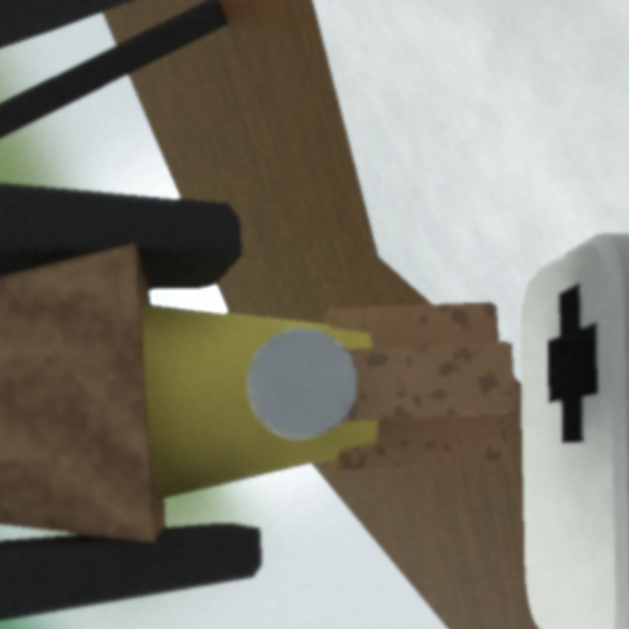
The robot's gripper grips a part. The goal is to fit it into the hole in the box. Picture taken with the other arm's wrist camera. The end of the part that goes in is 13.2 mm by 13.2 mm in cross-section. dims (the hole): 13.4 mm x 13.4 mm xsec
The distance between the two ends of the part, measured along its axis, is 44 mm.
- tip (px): (493, 383)
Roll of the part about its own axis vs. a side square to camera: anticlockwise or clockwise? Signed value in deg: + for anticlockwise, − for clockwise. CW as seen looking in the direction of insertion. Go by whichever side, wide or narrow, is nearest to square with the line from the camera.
4
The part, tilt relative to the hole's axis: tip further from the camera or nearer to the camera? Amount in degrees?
1° further
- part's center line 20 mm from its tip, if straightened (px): (259, 386)
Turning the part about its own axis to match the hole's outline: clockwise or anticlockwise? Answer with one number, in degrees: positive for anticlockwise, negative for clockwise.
-1
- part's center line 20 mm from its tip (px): (259, 396)
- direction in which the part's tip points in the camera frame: [0.99, -0.07, 0.15]
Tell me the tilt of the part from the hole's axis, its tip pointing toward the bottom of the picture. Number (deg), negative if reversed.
-2
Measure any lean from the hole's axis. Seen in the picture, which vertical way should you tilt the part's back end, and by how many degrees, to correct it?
Up, 2°
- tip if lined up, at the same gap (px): (494, 366)
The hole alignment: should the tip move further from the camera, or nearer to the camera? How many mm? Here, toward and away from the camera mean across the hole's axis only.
0.2 mm nearer
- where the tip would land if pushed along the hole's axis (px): (569, 382)
